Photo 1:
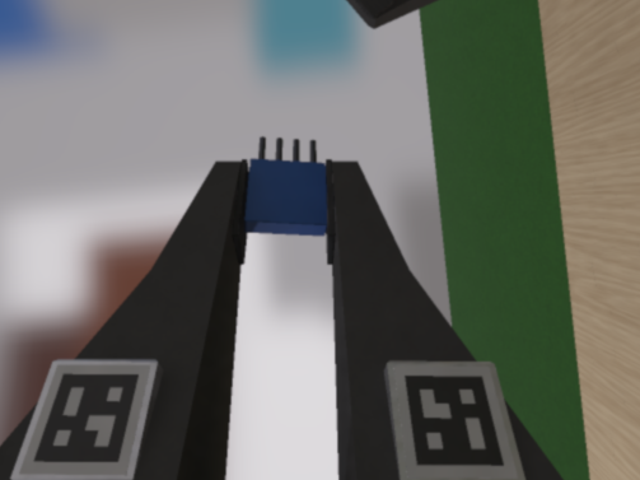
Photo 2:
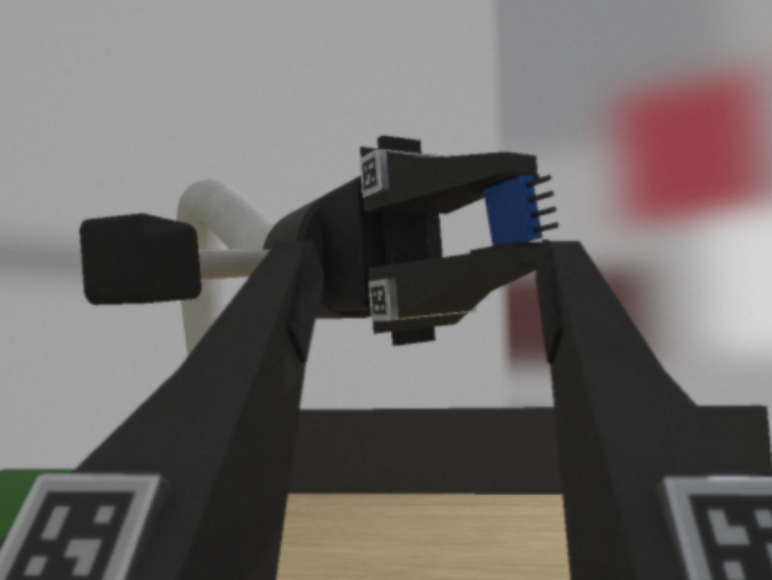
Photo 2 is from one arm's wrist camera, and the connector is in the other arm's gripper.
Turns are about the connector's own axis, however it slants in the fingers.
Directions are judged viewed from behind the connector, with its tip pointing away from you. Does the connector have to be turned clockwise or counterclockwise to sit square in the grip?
Counterclockwise
